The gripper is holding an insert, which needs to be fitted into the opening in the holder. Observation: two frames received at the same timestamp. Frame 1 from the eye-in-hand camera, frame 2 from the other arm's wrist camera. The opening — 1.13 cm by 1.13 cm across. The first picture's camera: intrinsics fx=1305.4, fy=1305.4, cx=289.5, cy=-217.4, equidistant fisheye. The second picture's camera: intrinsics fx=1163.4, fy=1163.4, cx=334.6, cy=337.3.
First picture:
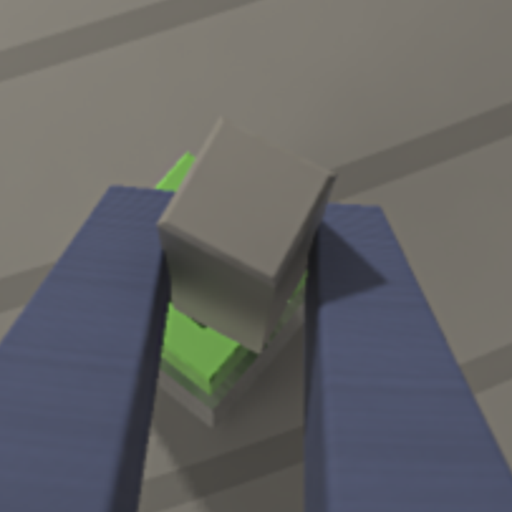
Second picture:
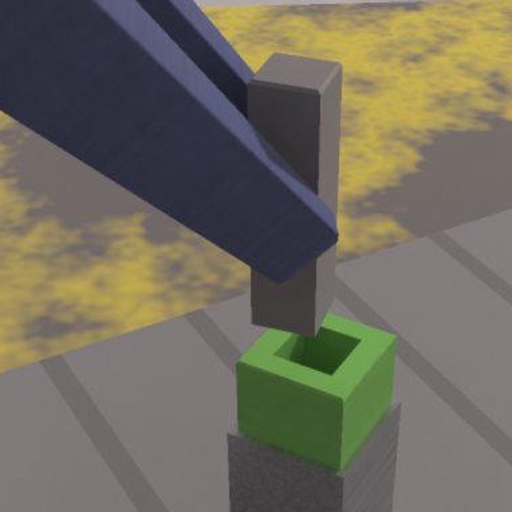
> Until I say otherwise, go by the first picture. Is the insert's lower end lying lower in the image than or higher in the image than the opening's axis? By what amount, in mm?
lower, 5 mm
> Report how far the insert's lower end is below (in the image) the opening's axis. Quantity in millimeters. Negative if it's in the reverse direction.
5
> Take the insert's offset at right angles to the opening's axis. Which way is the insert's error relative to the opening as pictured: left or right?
Right
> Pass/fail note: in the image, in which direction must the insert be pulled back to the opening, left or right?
Left
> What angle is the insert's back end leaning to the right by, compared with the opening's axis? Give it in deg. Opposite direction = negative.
0
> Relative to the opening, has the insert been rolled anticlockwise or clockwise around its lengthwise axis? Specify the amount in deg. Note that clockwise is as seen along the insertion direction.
anticlockwise, 11°
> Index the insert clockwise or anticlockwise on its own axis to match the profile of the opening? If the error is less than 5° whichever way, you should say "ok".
clockwise
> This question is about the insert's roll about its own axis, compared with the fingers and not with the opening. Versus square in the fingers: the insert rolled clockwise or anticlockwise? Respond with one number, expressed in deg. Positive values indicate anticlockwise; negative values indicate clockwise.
-24
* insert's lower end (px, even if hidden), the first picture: (239, 291)
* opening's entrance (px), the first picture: (198, 264)
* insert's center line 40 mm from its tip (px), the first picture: (247, 206)
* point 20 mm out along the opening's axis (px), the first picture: (195, 228)
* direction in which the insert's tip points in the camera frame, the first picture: [-0.05, 0.54, 0.84]
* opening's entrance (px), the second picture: (317, 347)
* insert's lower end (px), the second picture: (293, 314)
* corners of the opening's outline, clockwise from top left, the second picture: (304, 320), (362, 340), (331, 375), (272, 355)
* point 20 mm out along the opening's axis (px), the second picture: (320, 250)
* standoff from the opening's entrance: 11 mm
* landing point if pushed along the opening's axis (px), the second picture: (292, 367)
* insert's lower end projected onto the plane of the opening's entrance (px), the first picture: (238, 307)
